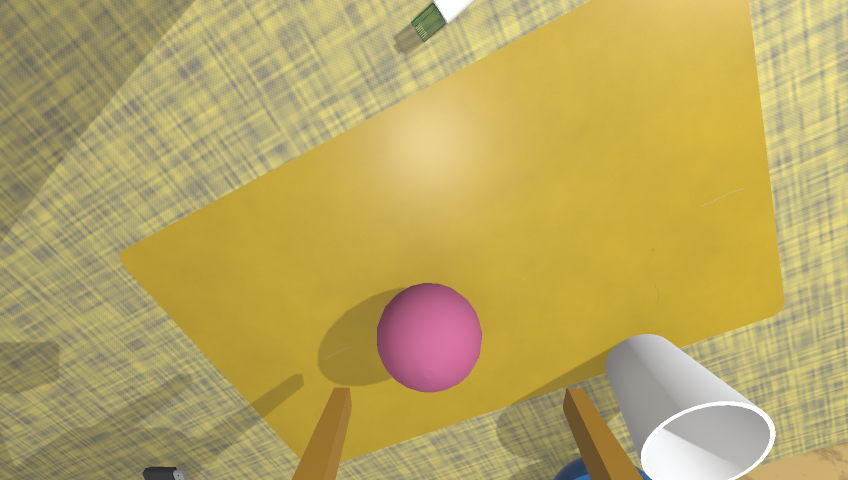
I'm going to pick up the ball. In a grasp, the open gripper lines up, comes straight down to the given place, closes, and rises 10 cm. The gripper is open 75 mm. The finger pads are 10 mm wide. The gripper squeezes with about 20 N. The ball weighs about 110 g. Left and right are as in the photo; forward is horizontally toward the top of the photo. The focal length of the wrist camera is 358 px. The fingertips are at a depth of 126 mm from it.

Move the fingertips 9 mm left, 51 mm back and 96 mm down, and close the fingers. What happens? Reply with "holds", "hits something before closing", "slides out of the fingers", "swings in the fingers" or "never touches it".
holds

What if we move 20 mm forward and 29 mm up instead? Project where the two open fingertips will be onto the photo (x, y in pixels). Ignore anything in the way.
(322, 426) and (616, 428)

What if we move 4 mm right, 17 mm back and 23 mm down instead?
(373, 384) and (549, 385)

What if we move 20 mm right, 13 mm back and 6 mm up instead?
(406, 439) and (622, 441)

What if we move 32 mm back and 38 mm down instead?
(371, 384) and (526, 384)

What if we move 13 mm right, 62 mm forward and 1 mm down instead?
(378, 233) and (642, 233)

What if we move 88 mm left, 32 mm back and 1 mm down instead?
(135, 453) and (325, 454)
